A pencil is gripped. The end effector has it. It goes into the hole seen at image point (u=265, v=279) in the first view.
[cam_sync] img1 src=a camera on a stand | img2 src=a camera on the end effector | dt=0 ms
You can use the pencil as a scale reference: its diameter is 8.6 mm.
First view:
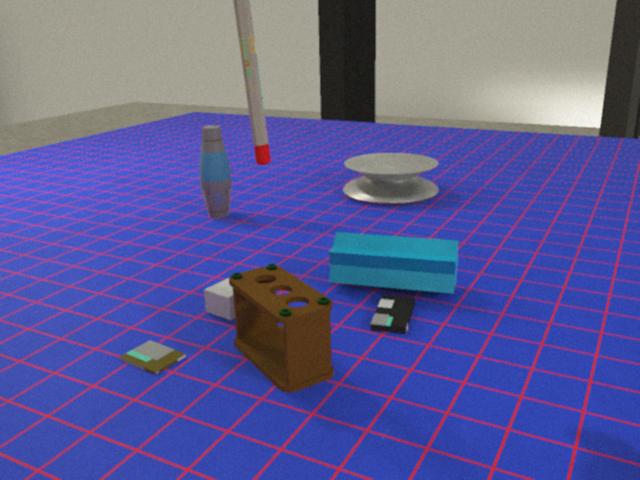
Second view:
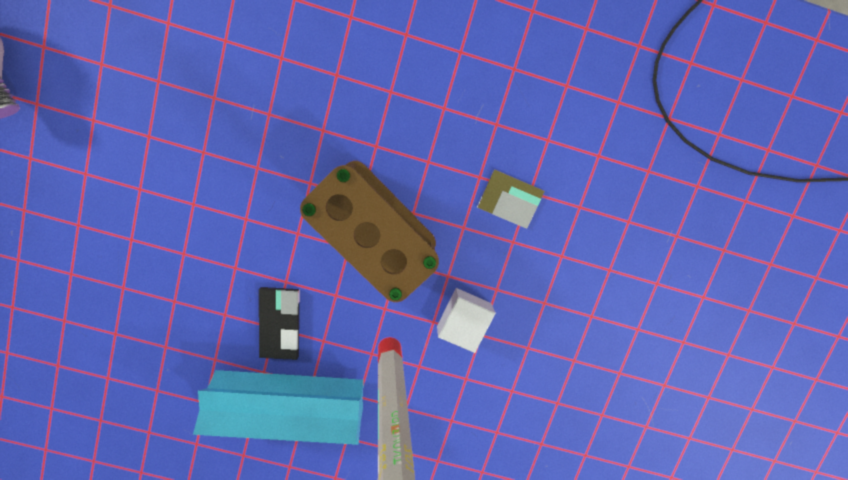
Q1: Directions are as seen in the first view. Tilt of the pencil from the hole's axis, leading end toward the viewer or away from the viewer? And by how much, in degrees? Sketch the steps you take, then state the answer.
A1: If it were straight, the pencil would be seen about 77° from end-on
It's seen about 78° from end-on
Its tail end leans 78 - 77 = 1° away from the viewer, so its leading end points toward the viewer
Final answer: Toward, 1°

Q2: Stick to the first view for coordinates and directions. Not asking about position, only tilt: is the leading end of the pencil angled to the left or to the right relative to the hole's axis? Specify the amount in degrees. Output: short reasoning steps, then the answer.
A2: Leading end at (263, 163)
50 mm back along its center line: (251, 75)
If it were straight, that would be at (258, 74)
The difference has a component of 6.9 px to the left
At about 1.82 px/mm, that's 6.9 / 1.82 = 3.8 mm
Its tail end leans asin(3.8 / 50) = 4° that way, so its leading end points to the right
Final answer: Right, 4°

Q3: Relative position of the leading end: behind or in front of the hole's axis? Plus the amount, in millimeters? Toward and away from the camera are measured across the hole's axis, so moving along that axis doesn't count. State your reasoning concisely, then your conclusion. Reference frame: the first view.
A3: The first view: leading end at (263, 163), hole at (265, 279)
The second view: leading end at (389, 346), hole at (393, 261)
Let g be the gap along the axis, d the offset away from the first view's camera, and s the offset to the right in the first view
s ≈ 3.0 mm
In the first view it looks 66.7 mm out along the axis: 0.92 g + 0.4 d = 66.7
In the second view it looks 31.1 mm out along the axis: 0.26 g + 0.85 d + 0.46 s = 31.1
Solving: g = 66.1 mm, d = 14.7 mm
Final answer: Behind, 14.7 mm
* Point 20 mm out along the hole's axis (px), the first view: (263, 247)
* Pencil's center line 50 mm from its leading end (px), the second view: (393, 427)
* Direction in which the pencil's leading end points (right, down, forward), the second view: [-0.09, -0.21, 0.97]
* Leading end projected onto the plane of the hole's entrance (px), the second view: (397, 289)
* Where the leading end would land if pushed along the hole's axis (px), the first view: (269, 269)

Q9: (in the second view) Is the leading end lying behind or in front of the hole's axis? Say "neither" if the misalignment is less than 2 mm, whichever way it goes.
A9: Behind

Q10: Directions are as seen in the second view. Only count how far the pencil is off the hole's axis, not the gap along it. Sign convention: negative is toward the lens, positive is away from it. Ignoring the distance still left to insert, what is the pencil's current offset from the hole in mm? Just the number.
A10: 14.2
